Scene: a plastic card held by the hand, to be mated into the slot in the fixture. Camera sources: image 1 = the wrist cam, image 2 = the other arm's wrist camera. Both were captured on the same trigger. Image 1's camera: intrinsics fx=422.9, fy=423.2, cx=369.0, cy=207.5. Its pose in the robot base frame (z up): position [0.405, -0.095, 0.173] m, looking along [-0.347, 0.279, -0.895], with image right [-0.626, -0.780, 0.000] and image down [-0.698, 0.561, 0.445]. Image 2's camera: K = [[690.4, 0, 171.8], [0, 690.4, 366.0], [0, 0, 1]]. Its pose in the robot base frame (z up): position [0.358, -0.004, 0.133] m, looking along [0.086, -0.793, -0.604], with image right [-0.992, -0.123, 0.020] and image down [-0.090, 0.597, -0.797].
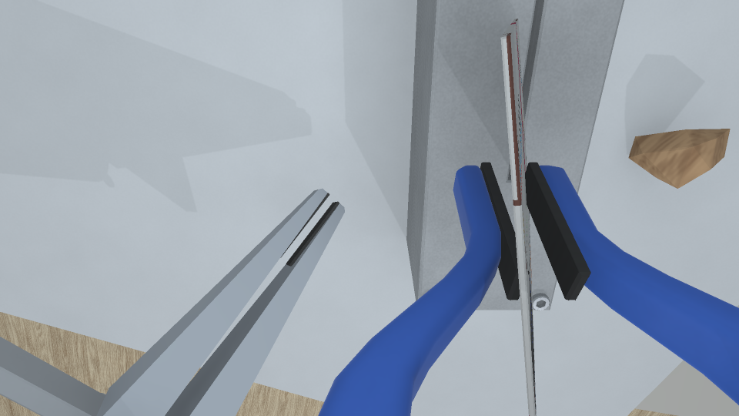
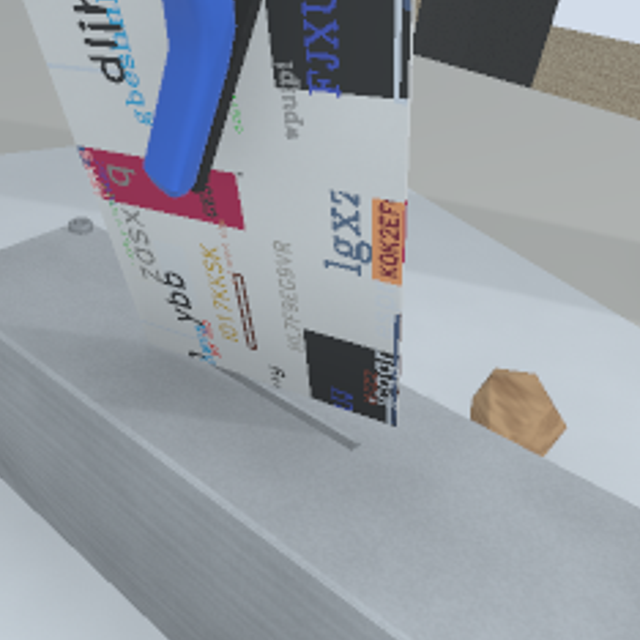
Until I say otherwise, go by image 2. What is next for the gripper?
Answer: Swing the plastic card's back end 12° right and 14° away from the camera, pivoting on its tip. Roll it 12° clockwise, as seen from its back end. Shift the plastic card 4.3 mm left and 4.5 mm away from the camera. Then guide it straight in.
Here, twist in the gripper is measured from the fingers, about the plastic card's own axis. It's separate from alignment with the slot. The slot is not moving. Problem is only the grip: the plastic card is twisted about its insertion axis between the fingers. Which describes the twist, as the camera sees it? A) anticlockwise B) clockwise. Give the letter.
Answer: A
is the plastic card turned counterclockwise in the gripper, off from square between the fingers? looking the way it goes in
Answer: yes
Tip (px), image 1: x=522, y=117
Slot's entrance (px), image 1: x=525, y=93
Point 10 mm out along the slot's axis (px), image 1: x=538, y=101
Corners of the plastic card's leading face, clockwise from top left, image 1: x=515, y=24, x=518, y=23, x=528, y=197, x=525, y=197
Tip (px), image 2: x=261, y=379
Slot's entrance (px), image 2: x=239, y=375
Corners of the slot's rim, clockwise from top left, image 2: x=144, y=322, x=151, y=318, x=357, y=441, x=350, y=447
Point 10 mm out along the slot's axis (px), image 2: x=243, y=334
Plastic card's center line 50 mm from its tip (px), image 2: x=217, y=158
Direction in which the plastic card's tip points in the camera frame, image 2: [0.22, 0.64, 0.74]
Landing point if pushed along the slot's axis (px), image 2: x=259, y=391
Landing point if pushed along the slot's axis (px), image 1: x=519, y=114
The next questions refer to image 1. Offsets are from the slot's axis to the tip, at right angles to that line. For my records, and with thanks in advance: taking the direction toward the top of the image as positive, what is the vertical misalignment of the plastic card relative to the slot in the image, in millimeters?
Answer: -6.1 mm
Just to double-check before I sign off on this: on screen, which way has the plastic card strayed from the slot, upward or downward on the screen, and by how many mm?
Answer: Downward, 6.1 mm
